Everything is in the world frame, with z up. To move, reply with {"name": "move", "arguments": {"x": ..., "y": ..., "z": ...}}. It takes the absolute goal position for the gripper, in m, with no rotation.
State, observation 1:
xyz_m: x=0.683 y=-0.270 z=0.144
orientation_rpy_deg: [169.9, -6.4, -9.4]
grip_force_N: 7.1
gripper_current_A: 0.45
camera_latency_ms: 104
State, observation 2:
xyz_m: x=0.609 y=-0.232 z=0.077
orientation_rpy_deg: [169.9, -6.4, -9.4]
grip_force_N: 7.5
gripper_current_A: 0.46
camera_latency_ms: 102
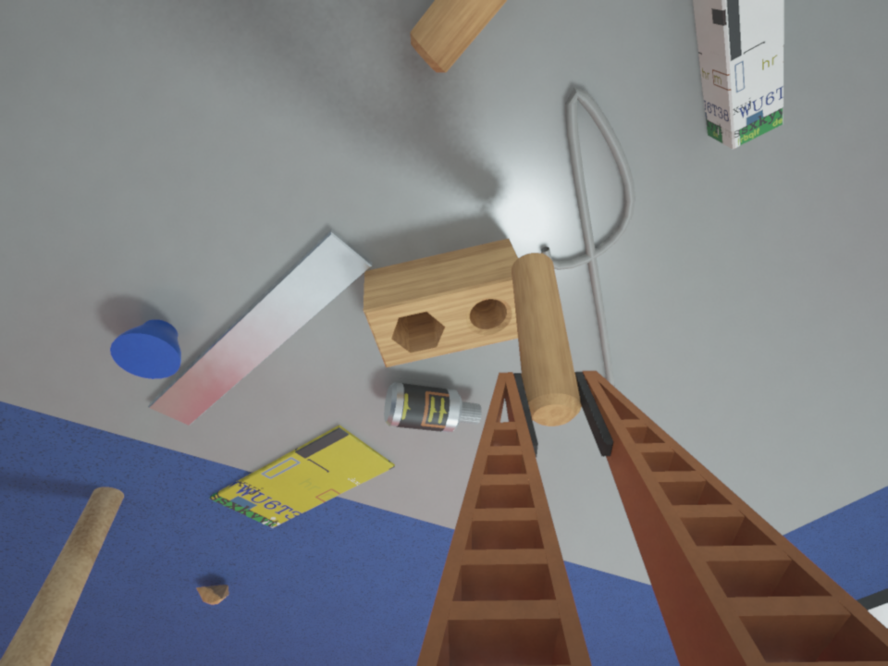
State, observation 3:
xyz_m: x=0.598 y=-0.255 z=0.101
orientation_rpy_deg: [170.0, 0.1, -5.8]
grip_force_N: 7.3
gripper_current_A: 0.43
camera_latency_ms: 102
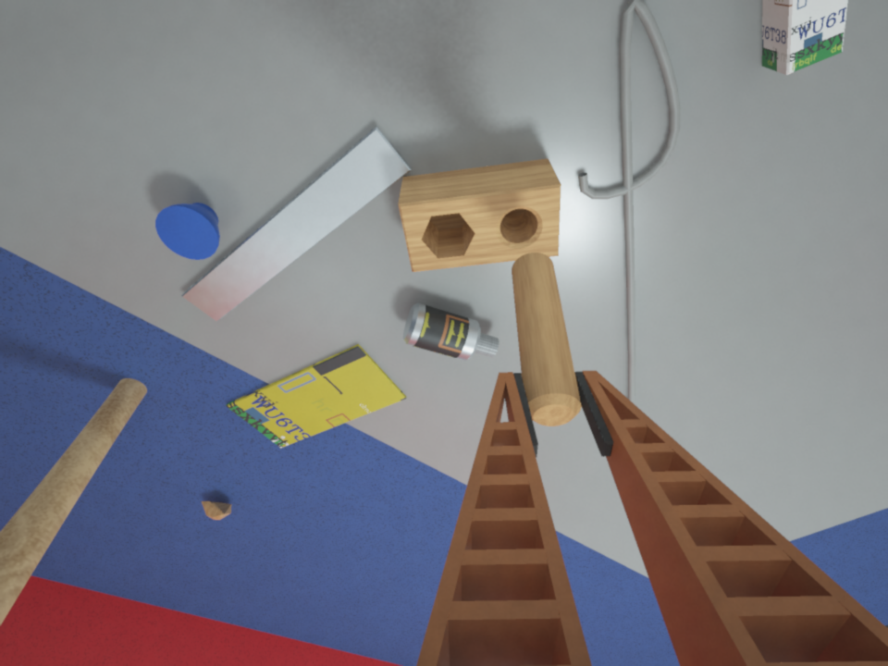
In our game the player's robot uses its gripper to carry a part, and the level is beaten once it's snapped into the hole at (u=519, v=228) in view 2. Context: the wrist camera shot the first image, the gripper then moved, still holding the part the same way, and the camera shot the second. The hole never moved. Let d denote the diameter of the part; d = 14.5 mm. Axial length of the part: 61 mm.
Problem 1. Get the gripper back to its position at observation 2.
{"name": "move", "arguments": {"x": 0.609, "y": -0.232, "z": 0.077}}
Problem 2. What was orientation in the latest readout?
[170.0, 0.1, -5.8]
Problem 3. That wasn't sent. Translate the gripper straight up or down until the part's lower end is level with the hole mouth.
{"name": "move", "arguments": {"x": 0.598, "y": -0.255, "z": 0.076}}
